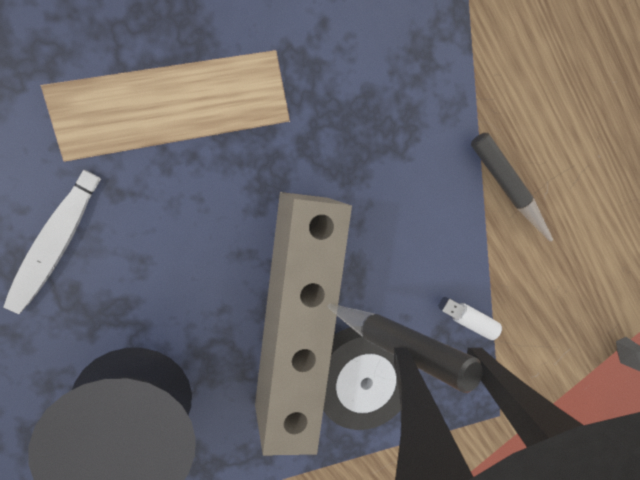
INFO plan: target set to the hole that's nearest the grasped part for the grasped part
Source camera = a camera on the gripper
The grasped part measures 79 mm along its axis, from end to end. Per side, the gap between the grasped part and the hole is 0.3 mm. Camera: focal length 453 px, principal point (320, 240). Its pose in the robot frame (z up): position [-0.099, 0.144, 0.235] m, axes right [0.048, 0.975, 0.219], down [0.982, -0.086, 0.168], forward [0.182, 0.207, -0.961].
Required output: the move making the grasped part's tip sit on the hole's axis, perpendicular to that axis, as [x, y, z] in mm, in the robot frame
[-5.2, -7.1, 0.0]

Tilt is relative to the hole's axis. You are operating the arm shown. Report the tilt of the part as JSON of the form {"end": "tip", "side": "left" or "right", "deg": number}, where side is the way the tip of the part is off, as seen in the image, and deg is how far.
{"end": "tip", "side": "left", "deg": 19.5}

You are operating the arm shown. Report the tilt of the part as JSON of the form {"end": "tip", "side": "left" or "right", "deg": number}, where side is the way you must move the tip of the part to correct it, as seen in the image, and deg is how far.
{"end": "tip", "side": "right", "deg": 19.5}

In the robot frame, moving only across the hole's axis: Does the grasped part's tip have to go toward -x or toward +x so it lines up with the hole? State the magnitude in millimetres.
-x, 5.2 mm

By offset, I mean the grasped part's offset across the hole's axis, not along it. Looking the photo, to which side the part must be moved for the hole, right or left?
Left

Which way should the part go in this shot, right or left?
It should go left.

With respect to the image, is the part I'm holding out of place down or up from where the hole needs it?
down

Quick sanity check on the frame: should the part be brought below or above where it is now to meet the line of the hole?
Above

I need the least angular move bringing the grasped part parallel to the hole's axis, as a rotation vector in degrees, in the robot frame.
[19, -1, 0]

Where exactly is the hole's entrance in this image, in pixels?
(312, 295)

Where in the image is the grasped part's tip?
(329, 305)

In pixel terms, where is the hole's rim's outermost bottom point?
(312, 307)

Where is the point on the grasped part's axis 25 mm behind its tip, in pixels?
(363, 322)

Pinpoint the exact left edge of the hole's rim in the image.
(300, 296)

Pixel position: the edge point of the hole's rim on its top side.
(312, 283)

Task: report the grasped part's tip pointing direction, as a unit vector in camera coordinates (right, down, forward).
[-0.53, -0.15, 0.83]

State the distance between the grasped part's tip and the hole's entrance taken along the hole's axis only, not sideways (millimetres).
1.7 mm

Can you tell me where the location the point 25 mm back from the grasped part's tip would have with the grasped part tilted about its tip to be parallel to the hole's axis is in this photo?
(344, 325)

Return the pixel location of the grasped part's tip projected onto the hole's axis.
(313, 296)

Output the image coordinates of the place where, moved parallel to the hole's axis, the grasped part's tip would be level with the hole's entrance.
(328, 304)
